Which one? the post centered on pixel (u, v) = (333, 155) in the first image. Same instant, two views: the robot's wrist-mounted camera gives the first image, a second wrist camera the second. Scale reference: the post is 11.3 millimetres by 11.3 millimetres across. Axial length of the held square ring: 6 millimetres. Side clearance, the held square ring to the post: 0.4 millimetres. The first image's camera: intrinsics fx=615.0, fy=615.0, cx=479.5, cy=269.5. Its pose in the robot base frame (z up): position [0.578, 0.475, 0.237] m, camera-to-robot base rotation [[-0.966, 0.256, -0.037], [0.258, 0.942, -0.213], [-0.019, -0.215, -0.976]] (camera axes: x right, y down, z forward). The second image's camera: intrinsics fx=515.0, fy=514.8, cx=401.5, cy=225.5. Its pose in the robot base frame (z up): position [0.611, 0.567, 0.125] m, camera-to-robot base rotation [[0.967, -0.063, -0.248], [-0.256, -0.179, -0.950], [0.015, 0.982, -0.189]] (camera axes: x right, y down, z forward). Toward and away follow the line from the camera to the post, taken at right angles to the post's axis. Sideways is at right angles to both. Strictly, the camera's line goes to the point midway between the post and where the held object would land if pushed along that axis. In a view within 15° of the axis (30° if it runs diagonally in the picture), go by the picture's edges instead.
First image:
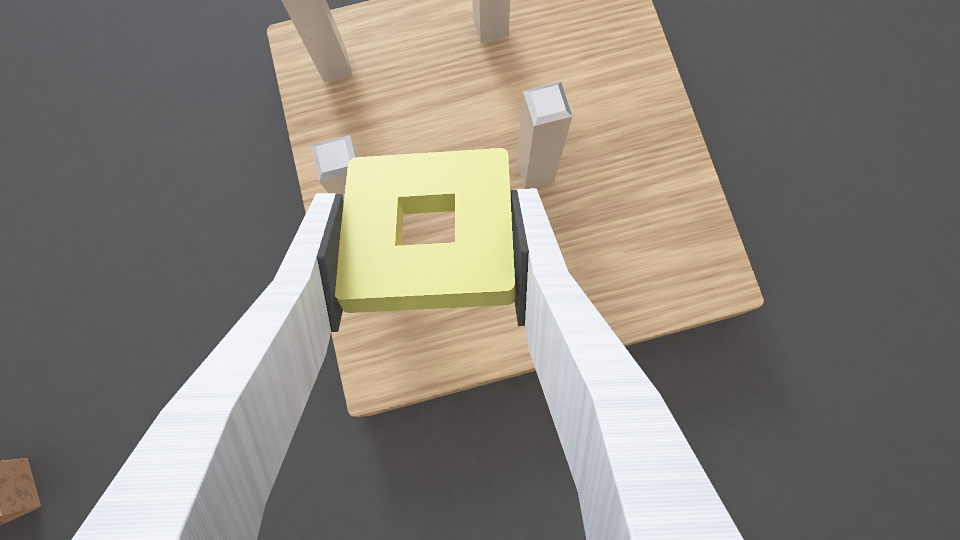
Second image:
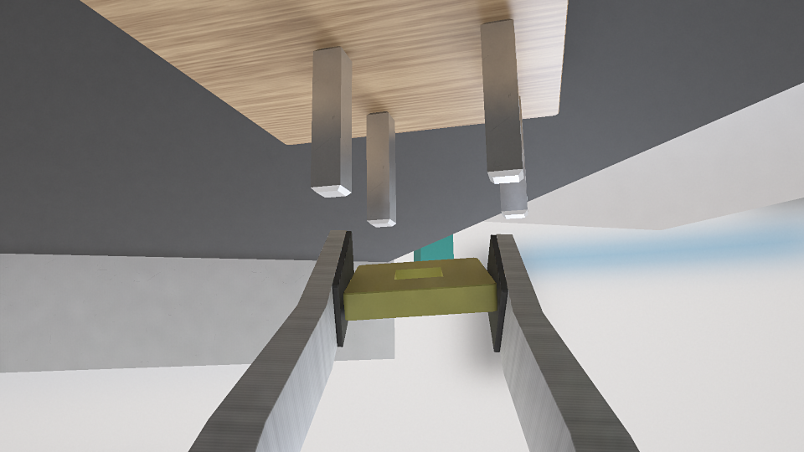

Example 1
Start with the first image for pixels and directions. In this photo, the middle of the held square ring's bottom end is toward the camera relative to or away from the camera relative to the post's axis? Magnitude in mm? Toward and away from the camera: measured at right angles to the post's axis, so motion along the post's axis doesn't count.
43.5 mm toward
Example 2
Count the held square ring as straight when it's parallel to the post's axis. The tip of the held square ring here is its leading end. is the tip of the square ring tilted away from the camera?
no
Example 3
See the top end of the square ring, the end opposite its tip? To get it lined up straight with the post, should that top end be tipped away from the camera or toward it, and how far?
Toward the camera, 16.6 degrees.
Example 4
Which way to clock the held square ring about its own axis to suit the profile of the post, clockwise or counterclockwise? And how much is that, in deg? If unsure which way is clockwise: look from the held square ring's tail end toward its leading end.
13.1° counterclockwise
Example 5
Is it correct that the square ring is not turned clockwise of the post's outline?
No
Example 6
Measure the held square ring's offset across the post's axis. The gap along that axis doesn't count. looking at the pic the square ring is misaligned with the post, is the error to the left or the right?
to the right
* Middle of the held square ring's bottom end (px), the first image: (430, 235)
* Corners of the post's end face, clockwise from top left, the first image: (315, 146), (344, 139), (350, 165), (321, 172)
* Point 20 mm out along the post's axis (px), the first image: (312, 123)
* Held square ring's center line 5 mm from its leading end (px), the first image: (426, 222)
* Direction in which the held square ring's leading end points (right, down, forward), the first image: [0.08, 0.49, 0.87]
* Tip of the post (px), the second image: (506, 179)
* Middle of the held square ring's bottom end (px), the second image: (418, 273)
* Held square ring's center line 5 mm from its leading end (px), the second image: (419, 292)
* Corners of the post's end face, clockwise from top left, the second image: (492, 177), (518, 175), (519, 181), (494, 183)
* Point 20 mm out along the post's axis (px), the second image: (509, 239)
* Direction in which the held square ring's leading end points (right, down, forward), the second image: [-0.07, -0.99, -0.11]
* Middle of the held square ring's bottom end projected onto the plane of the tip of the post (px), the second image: (415, 147)
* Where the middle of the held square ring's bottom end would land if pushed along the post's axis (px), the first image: (442, 270)
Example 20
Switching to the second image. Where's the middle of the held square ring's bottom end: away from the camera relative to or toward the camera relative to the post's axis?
Toward
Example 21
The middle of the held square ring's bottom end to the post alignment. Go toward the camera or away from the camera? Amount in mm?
36.5 mm away
